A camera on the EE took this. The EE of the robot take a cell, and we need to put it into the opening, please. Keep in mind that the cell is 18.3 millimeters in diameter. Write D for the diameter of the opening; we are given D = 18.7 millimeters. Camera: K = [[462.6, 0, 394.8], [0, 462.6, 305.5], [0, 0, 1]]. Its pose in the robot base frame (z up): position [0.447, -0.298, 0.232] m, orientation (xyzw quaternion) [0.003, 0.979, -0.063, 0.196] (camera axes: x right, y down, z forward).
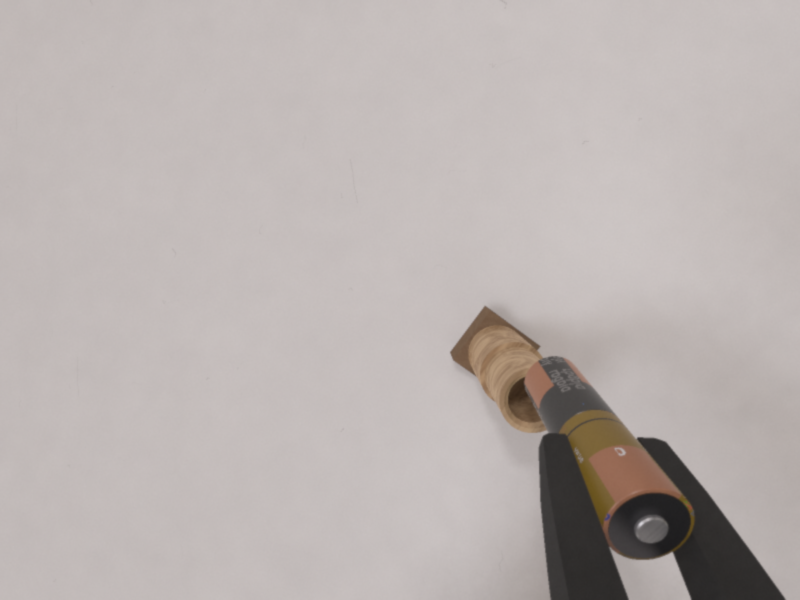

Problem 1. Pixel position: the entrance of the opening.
[533, 400]

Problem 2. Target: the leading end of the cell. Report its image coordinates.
[551, 380]

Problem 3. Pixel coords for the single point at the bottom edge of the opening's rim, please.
[532, 424]

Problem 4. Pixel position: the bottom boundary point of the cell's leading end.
[548, 404]

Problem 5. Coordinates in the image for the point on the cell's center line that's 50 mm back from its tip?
[616, 478]

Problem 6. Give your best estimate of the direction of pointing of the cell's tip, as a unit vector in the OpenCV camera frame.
[0.01, -0.30, 0.95]

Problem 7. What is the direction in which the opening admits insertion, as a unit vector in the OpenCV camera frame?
[0.02, -0.16, 0.99]

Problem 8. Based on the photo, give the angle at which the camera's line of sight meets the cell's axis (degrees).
32°

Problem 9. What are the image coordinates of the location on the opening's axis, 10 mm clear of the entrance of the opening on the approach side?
[541, 410]

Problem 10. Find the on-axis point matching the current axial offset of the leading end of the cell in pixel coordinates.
[546, 416]

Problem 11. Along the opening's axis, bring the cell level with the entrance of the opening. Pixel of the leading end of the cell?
[538, 367]

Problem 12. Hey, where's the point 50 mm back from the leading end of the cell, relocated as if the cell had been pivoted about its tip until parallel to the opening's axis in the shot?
[620, 448]

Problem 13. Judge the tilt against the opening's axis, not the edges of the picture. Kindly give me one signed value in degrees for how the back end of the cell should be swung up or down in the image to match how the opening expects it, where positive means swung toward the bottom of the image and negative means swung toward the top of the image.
-9°

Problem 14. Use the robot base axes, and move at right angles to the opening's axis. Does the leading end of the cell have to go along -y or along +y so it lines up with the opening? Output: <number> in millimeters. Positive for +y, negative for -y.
12.3

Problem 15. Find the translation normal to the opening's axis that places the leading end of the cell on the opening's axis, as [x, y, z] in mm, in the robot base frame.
[2.2, 12.3, -2.9]

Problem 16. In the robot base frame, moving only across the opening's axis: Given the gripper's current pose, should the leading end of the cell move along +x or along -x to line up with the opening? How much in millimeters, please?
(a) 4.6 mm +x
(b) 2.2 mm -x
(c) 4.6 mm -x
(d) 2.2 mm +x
d

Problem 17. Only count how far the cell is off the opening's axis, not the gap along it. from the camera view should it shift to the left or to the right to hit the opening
to the left

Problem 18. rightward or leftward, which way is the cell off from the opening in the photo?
rightward

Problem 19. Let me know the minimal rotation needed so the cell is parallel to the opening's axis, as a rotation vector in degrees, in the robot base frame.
[8, 0, 3]

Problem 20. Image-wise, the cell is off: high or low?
High

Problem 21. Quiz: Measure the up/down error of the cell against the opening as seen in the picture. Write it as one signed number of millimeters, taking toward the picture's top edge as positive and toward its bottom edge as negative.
+12.8 mm

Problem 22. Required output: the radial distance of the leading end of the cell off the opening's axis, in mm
12.8 mm
